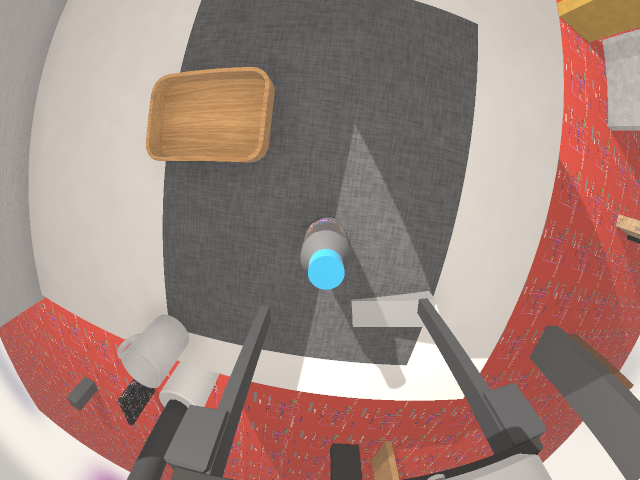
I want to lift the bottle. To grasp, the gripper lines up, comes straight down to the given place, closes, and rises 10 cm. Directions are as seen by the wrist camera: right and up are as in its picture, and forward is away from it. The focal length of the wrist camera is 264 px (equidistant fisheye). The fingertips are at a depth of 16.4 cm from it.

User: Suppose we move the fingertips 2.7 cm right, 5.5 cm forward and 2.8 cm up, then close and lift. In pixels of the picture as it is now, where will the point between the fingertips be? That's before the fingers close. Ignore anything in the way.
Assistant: (371, 260)

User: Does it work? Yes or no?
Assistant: No

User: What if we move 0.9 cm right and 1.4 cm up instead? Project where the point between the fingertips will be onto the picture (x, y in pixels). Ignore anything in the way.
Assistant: (360, 290)

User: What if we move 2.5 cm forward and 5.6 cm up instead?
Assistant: (342, 225)

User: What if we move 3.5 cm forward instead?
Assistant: (341, 299)

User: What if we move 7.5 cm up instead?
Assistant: (345, 193)
